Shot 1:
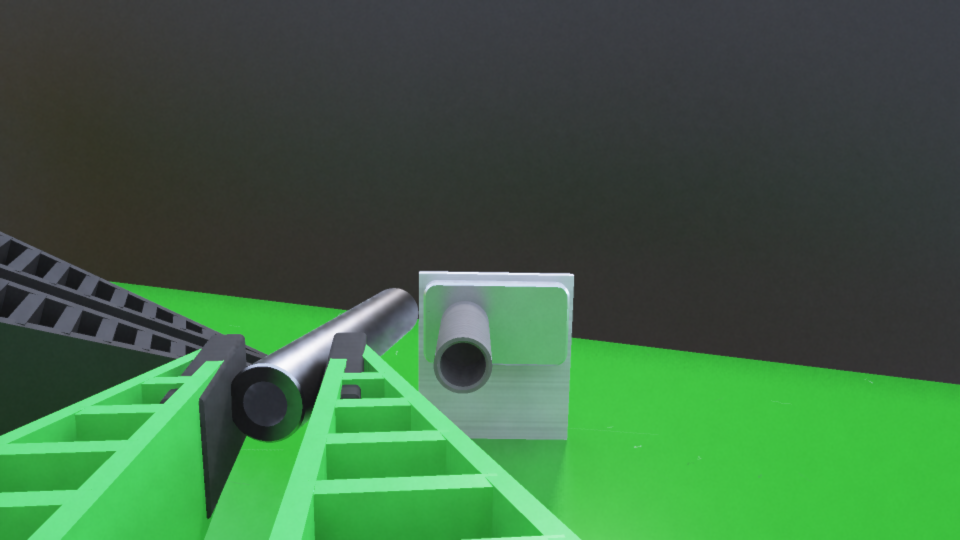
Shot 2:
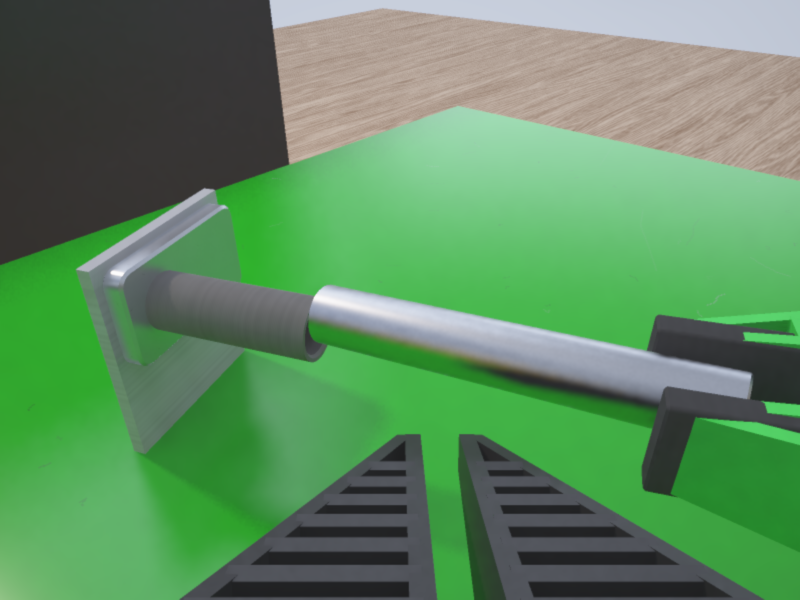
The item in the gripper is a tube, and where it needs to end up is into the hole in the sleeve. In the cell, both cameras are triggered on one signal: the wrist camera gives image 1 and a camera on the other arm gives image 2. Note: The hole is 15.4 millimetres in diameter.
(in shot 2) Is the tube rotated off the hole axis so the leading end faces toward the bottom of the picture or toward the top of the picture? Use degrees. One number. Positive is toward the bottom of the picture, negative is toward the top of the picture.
-2
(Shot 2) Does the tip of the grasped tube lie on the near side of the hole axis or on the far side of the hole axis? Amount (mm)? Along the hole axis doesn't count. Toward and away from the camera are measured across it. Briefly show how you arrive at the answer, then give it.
Shot 2: leading end at (326, 313), hole at (318, 330)
Shot 1: leading end at (394, 311), hole at (462, 365)
Let g be the gap along the axis, d the offset away from shot 2's camera, and s the offset downward in shot 2
s ≈ -4.7 mm
In shot 2 it looks 1.0 mm out along the axis: 0.91 g + 0.42 d + 0.01 s = 1.0
In shot 1 it looks -21.7 mm across the axis (right is positive): 0.82 d - 0.57 s = -21.7
Solving: g = 14.9 mm, d = -29.7 mm
Answer: near side, 29.7 mm
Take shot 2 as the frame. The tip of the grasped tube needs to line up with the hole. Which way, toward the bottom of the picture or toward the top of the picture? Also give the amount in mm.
down, 4.7 mm
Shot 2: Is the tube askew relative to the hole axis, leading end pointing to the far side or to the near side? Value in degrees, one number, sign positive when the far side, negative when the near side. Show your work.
If it were straight, the tube would be seen about 66° from end-on
It's seen about 57° from end-on
Its tail end leans 66 - 57 = 9° to the near side, so its leading end points to the far side
Answer: 9
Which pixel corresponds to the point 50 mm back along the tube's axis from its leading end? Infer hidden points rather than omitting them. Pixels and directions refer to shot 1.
(343, 348)
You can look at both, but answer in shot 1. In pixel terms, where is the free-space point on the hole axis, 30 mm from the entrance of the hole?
(461, 396)
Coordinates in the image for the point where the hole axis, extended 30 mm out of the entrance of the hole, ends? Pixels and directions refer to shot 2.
(413, 348)
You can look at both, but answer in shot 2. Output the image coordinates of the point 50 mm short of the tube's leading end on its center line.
(516, 358)
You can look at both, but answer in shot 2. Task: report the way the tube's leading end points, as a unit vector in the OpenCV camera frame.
[-0.87, -0.18, 0.45]
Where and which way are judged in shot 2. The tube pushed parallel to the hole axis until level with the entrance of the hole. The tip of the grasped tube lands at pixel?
(273, 304)
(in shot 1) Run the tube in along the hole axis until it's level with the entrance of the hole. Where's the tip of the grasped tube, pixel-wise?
(399, 301)
